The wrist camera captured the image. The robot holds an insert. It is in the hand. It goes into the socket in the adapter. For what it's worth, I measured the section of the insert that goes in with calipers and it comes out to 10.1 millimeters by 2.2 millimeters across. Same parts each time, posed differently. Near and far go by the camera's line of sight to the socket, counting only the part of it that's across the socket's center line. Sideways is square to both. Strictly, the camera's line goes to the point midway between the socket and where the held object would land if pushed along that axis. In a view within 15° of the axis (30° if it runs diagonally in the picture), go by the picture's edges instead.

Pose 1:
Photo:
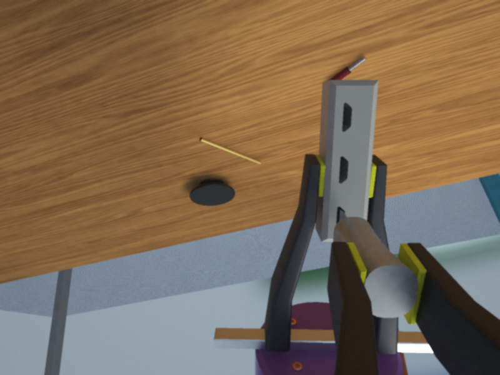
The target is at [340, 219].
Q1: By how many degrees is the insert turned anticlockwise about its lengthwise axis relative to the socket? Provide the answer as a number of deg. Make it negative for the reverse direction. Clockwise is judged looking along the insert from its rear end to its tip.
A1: 0

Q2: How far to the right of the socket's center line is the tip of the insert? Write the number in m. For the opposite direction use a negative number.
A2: 0.0000

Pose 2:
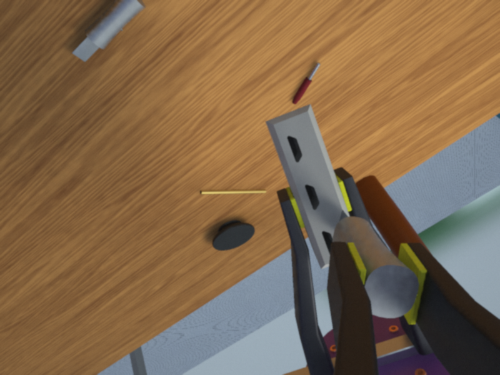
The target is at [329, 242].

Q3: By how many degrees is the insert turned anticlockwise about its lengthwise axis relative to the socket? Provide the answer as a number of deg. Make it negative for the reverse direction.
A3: -31

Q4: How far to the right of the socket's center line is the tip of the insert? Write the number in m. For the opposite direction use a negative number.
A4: 0.0046

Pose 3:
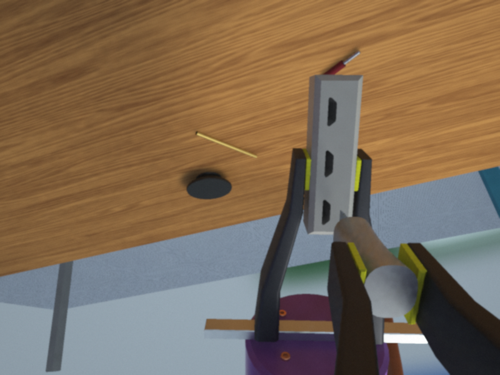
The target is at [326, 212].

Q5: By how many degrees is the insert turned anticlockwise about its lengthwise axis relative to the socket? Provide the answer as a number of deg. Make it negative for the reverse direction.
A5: 0

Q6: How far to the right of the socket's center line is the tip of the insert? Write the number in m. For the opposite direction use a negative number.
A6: 0.0037

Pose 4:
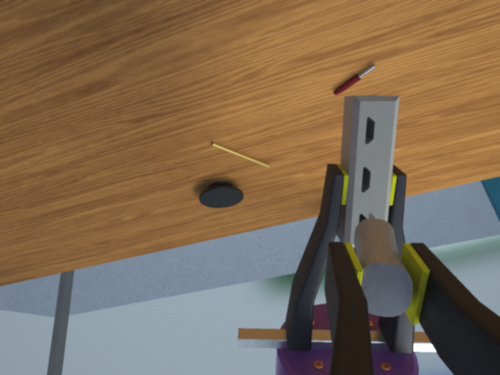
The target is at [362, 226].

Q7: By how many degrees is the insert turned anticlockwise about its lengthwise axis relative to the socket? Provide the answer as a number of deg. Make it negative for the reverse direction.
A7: 0

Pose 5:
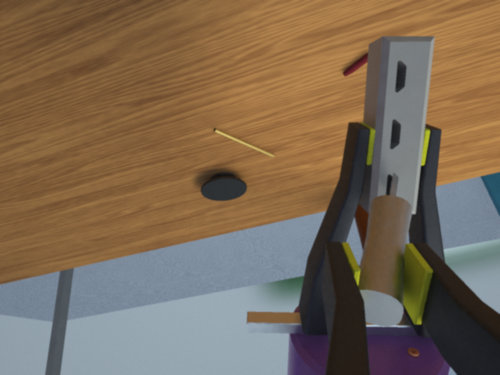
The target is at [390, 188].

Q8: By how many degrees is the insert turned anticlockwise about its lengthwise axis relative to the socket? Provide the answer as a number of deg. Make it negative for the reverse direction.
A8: 0

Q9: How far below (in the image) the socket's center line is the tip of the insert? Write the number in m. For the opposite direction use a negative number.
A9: -0.0024

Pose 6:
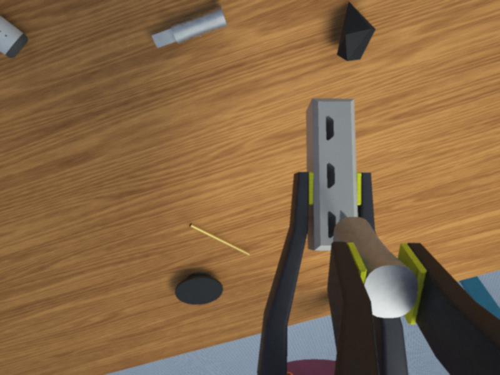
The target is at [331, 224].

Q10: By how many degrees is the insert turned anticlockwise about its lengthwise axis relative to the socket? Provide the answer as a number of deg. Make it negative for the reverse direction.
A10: 0

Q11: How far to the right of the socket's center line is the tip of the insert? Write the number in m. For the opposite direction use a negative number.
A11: 0.0033

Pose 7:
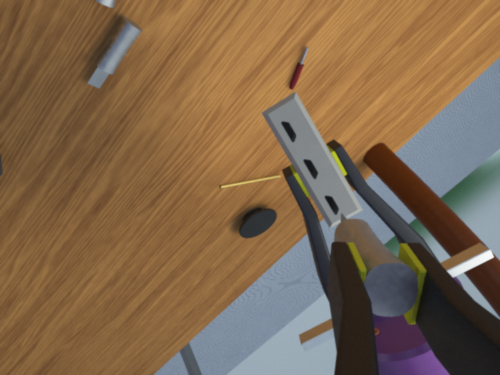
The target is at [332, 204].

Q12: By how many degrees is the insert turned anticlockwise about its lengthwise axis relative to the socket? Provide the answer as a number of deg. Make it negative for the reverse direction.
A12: -32

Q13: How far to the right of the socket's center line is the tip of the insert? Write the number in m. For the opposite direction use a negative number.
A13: -0.0011

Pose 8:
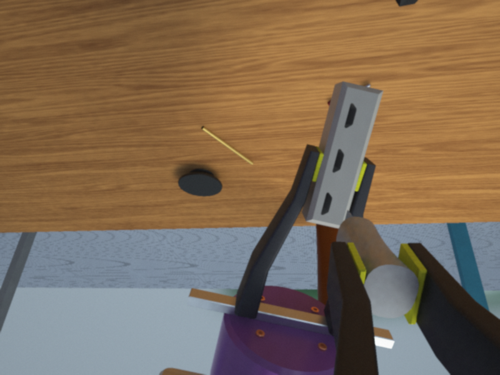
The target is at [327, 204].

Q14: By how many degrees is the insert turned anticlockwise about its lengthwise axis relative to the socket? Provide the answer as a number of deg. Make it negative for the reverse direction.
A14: 2

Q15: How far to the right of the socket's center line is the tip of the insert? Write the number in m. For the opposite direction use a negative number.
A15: 0.0038
